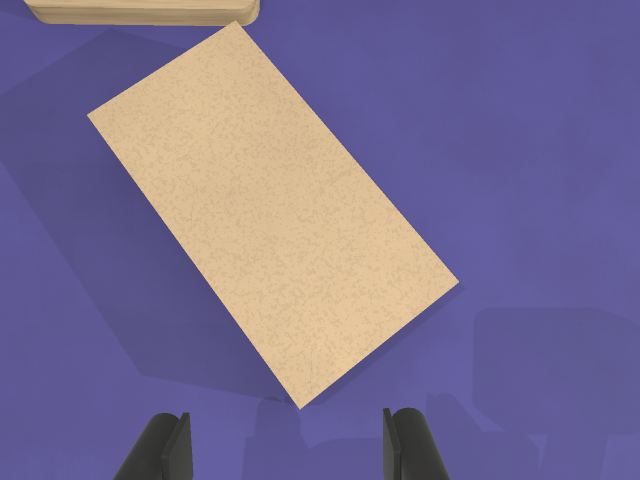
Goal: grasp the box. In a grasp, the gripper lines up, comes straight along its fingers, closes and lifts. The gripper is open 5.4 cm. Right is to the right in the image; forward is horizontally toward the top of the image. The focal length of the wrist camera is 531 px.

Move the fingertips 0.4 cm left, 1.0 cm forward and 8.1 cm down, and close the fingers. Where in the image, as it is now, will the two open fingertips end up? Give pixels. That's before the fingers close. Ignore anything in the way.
(229, 399) and (353, 397)

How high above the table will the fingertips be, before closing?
1.5 cm

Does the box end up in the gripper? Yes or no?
No

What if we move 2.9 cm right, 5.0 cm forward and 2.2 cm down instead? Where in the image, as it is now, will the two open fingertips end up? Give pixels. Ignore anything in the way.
(298, 284) and (453, 281)

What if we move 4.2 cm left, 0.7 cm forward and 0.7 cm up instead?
(33, 421) and (230, 417)
